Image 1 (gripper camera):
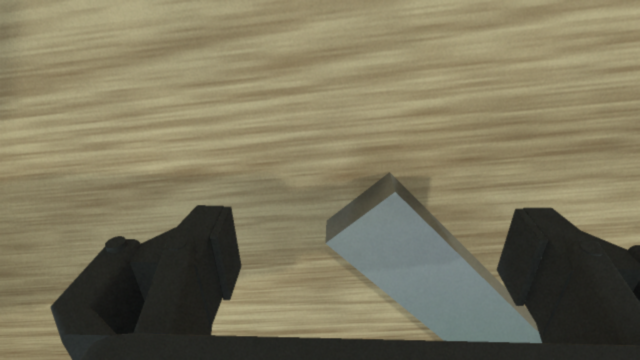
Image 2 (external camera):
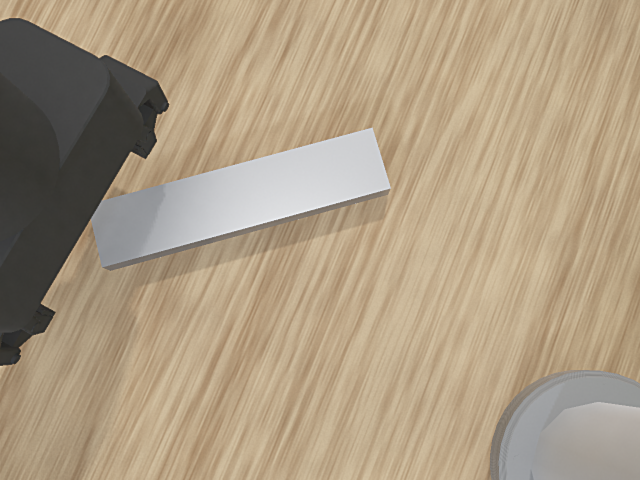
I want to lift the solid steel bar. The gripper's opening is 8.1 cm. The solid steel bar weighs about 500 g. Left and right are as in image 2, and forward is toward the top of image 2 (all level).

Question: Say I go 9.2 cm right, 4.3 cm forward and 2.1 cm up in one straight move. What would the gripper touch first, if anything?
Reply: Nothing
